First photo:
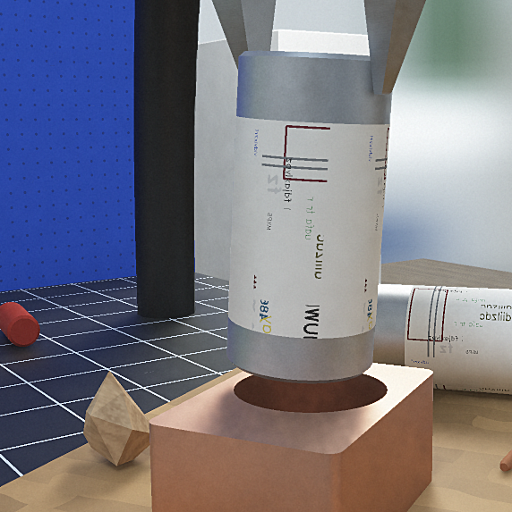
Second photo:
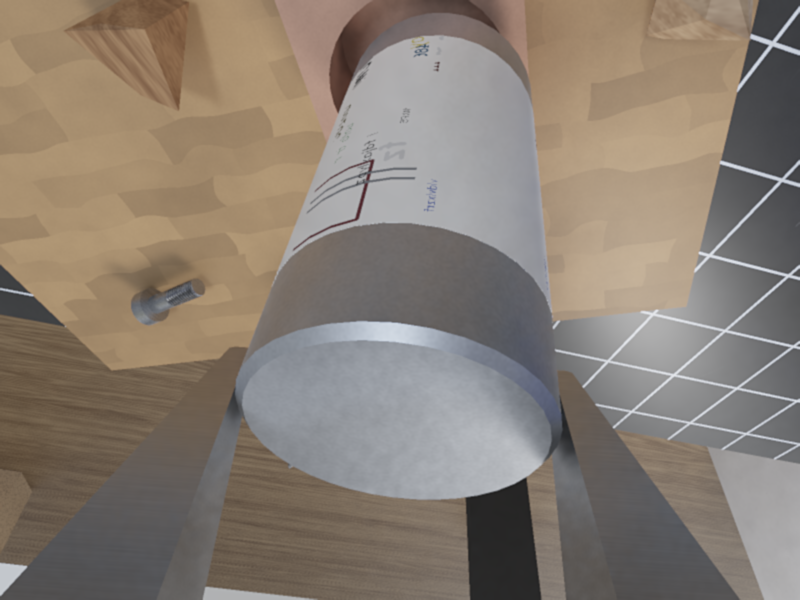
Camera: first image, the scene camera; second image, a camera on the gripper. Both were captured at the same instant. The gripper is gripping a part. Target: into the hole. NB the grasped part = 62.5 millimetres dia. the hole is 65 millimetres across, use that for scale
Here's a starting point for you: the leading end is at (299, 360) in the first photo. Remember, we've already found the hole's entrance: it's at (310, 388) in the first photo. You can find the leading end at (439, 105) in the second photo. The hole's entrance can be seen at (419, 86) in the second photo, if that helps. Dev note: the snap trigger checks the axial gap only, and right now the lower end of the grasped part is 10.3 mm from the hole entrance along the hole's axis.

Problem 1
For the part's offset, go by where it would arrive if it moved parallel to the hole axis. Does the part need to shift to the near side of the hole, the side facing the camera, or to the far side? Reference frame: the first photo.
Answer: near
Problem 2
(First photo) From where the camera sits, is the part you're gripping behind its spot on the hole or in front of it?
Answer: Behind
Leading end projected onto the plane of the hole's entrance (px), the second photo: (439, 91)
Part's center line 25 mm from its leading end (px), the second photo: (434, 144)
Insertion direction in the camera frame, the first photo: [0.01, 0.99, 0.14]
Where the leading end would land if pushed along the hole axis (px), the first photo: (299, 383)
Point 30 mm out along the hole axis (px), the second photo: (417, 129)
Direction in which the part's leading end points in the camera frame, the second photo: [0.12, -0.73, 0.67]
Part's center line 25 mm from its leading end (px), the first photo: (302, 304)
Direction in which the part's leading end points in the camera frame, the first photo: [-0.05, 0.98, 0.19]
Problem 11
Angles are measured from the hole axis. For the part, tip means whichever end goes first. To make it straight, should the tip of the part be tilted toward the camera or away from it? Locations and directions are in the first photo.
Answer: The tip should be tilted 3° toward the camera.
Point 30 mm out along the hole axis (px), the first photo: (309, 318)
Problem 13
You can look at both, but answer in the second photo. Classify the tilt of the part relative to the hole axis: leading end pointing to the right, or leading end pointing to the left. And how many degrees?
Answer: 4° right
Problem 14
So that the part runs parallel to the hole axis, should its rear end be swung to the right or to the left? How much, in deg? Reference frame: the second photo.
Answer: 4° right
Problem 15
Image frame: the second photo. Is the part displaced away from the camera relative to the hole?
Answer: Yes
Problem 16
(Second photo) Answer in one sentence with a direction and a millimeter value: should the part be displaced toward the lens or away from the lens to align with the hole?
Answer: It should be displaced 2.2 mm toward the lens.
